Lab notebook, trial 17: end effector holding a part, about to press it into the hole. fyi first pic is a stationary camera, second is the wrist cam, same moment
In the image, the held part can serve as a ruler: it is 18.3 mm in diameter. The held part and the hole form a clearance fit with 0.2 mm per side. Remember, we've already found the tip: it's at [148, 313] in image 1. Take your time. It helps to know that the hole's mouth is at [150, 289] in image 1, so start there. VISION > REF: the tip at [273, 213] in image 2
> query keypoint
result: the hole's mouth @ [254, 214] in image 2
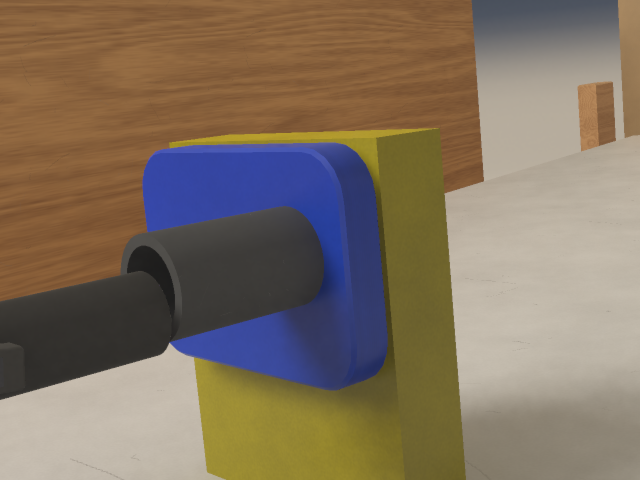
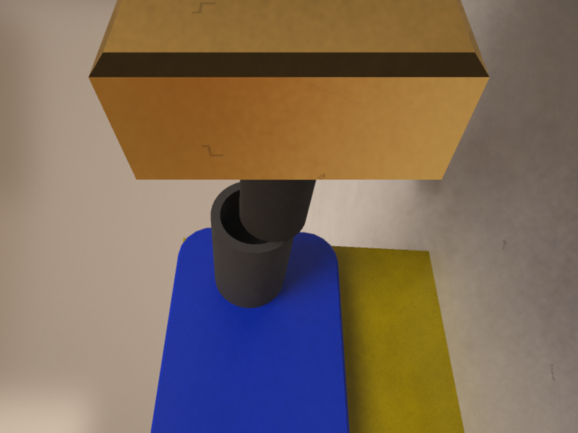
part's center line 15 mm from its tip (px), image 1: [85, 329]
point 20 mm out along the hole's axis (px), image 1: [64, 309]
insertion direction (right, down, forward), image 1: [0.75, -0.17, 0.64]
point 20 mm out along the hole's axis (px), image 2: [258, 168]
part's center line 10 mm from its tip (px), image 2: [276, 191]
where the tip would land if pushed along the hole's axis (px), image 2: [272, 215]
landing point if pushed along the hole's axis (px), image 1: [153, 312]

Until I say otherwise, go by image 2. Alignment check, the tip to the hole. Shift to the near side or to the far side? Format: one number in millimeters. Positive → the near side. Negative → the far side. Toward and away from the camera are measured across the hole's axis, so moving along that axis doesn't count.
0.3

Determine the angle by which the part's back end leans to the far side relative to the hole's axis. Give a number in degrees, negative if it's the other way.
0
